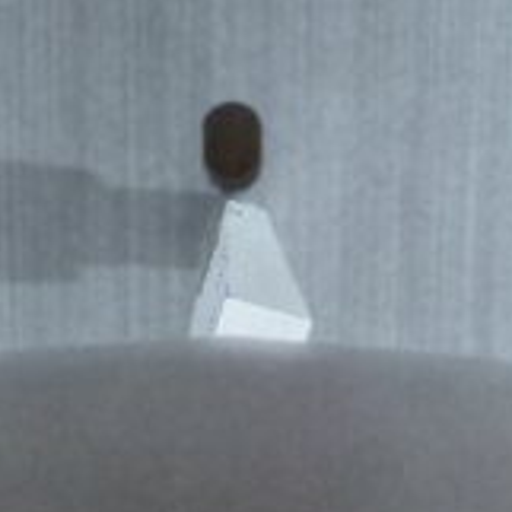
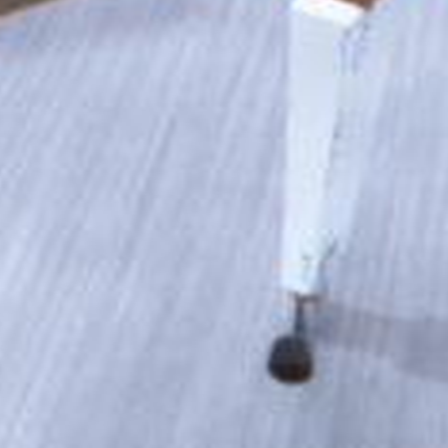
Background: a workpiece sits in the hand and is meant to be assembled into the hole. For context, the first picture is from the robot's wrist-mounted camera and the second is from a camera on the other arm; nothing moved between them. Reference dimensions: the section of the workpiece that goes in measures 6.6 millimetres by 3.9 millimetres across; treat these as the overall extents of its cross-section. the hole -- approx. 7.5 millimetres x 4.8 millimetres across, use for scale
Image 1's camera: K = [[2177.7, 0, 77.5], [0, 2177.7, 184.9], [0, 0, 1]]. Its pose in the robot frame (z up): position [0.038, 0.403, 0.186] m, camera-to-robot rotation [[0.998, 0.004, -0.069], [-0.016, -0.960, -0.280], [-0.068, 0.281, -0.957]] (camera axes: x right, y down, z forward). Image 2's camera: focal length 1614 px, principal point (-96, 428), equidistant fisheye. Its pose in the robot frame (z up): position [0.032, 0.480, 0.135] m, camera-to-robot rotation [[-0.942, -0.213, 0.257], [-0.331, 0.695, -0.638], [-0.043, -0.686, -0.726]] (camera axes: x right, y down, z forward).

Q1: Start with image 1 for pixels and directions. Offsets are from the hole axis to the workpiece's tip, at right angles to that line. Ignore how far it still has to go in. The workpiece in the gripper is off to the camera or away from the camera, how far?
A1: Away from the camera, 7.0 mm.

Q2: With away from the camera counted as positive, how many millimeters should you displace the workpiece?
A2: -7.0 mm

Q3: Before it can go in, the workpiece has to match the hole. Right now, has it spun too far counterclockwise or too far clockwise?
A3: clockwise

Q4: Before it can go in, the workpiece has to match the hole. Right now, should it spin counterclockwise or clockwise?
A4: counterclockwise

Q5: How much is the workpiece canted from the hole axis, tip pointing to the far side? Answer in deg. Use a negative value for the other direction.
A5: 0

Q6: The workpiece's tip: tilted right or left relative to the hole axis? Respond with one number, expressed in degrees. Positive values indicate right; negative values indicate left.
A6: 0

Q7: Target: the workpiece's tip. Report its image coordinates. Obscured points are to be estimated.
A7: (229, 232)

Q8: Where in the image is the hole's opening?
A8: (231, 147)

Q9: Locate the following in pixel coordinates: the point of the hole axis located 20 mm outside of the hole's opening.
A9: (231, 223)

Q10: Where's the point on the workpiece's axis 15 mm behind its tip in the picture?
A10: (229, 294)

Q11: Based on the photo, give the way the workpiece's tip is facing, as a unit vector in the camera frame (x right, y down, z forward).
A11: [0.07, -0.28, 0.96]

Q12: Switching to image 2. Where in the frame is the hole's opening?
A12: (292, 359)

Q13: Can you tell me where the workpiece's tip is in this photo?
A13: (304, 314)

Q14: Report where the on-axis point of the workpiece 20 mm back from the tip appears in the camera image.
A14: (329, 164)

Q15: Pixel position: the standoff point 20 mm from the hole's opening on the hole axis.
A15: (317, 207)

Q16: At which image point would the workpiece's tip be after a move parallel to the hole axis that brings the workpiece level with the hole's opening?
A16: (304, 315)

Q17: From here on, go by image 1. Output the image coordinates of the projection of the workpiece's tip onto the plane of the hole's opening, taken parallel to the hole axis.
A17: (229, 232)
